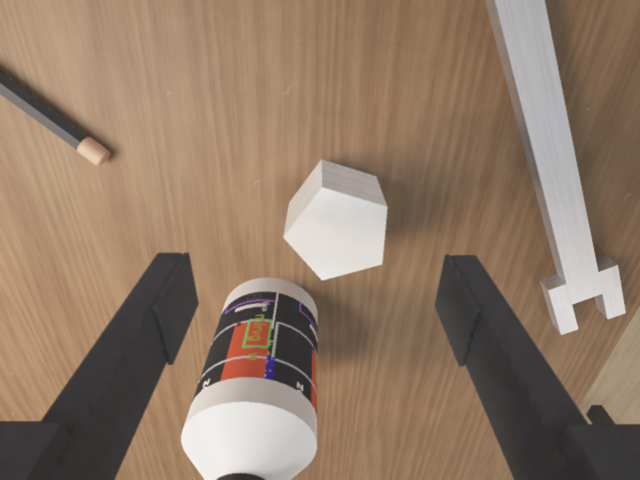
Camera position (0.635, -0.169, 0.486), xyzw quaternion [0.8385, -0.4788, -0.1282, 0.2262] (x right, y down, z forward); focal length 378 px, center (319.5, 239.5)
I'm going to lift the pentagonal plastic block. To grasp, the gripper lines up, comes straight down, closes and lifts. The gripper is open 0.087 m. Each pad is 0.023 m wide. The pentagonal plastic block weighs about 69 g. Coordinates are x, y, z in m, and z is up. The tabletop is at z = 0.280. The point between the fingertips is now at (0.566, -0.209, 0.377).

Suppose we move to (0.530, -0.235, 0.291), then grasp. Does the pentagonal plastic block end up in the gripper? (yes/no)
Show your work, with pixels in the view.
Open fingertips: (254, 254) and (396, 255)
Their height above the table: 0.011 m
Way in: clear.
The fingers overlap it by 0.030 m from their tips.
They meet a corner or a slope.
That's too steep for friction to hold.
Answer: no

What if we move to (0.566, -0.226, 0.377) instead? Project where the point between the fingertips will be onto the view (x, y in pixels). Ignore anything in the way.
(356, 298)

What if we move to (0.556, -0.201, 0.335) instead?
(291, 234)

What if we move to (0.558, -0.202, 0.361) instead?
(293, 262)

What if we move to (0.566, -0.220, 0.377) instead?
(343, 292)

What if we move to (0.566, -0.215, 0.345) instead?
(330, 243)

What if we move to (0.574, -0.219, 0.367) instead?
(350, 259)

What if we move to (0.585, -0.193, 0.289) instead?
(310, 142)

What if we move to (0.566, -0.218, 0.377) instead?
(339, 290)
